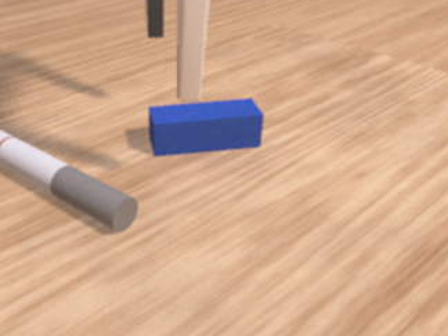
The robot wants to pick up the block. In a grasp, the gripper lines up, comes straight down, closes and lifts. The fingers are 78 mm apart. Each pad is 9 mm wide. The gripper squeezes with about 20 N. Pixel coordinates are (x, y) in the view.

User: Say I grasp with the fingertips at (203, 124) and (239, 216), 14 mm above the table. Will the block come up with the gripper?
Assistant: No.
